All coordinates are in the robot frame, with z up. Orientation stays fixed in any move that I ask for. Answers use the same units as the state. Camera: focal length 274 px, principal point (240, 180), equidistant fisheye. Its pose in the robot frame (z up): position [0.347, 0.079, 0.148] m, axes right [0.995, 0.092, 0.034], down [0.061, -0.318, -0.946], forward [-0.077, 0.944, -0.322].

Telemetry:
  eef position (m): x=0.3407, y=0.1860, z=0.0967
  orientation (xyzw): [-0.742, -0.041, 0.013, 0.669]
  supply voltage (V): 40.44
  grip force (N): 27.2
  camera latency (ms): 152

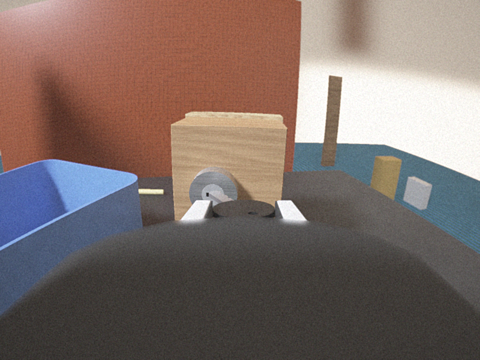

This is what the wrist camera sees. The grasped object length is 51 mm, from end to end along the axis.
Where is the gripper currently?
x=0.3407, y=0.1860, z=0.0967

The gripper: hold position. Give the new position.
x=0.3407, y=0.1860, z=0.0967
